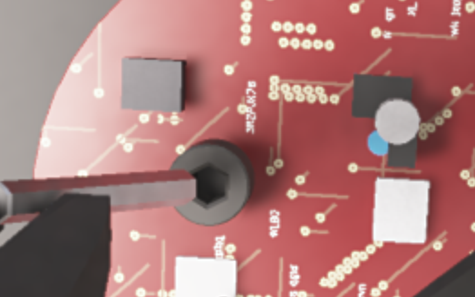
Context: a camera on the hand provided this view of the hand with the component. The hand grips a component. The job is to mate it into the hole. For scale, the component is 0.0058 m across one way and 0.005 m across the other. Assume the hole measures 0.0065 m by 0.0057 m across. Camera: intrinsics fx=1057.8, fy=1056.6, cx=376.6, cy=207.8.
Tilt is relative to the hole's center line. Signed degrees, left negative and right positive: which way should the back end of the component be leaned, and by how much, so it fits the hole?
+34.5°
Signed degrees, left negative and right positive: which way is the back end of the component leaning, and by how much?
-34.5°
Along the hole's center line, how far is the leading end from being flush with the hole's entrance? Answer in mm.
Can't tell exactly when looking along the axis: about 0 to 17 mm. A look from the side would settle it.
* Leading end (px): (185, 187)
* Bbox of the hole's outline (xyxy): [190, 167, 225, 204]
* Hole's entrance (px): (207, 185)
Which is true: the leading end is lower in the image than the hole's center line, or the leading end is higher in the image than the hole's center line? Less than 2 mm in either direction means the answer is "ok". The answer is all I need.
ok
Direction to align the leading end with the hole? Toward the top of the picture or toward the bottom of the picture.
Down
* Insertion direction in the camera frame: [0.00, -0.19, 0.98]
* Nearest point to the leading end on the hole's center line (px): (203, 190)
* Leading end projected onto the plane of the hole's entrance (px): (190, 182)
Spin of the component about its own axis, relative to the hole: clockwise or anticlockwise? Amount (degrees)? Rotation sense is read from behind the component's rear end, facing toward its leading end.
3.0° anticlockwise
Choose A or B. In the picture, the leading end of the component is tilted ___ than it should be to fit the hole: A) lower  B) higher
A
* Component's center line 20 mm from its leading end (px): (85, 195)
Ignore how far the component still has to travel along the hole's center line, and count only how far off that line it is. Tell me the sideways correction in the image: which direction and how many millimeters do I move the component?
Right, 3 mm
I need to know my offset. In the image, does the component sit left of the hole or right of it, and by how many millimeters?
Left of it, 3 mm
